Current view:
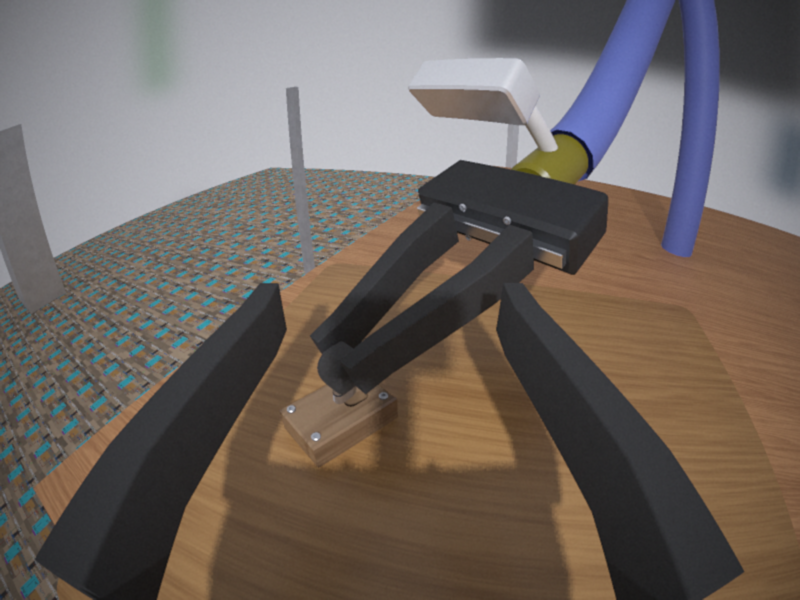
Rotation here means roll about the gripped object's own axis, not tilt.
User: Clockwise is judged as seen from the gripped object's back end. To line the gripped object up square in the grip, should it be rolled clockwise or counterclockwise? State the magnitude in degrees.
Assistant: 7° clockwise
